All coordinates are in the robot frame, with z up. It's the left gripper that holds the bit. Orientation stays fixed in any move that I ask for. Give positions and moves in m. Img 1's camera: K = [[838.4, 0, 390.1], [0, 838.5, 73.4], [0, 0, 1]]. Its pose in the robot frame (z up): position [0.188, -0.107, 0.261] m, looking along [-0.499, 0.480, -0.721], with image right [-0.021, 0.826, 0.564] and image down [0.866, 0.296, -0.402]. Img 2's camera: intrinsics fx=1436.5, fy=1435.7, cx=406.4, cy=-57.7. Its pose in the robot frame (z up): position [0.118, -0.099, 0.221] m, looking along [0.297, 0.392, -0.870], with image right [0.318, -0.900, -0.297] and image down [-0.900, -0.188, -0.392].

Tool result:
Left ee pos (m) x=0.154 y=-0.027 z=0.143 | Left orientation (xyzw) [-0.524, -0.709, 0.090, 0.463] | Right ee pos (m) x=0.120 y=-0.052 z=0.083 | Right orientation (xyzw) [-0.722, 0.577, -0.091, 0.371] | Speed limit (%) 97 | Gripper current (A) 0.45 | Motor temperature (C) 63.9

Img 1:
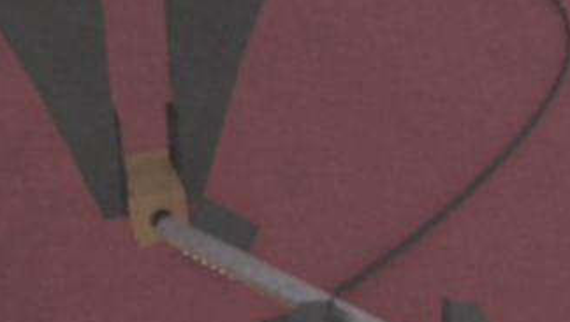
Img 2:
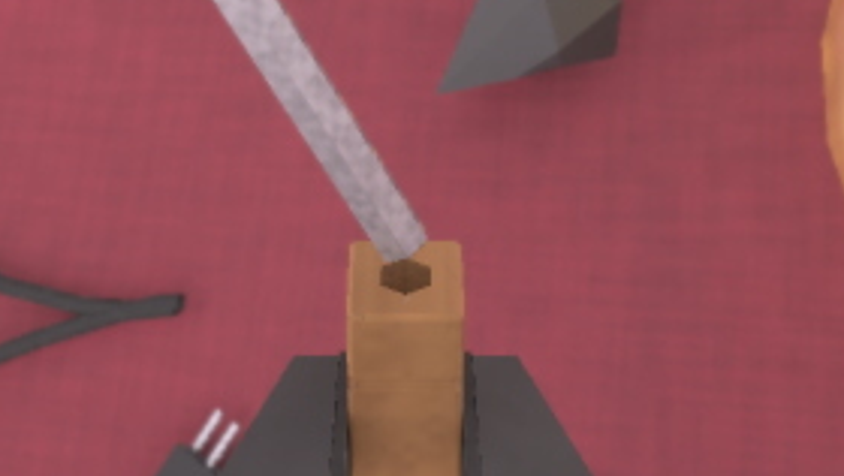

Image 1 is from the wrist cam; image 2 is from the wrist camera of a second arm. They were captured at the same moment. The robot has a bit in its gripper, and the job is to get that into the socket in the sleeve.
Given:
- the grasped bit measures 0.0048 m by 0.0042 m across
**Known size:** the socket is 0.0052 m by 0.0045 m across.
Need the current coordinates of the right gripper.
x=0.120 y=-0.052 z=0.083

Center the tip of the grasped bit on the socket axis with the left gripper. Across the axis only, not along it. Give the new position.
x=0.154 y=-0.027 z=0.143

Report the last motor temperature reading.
63.9 C
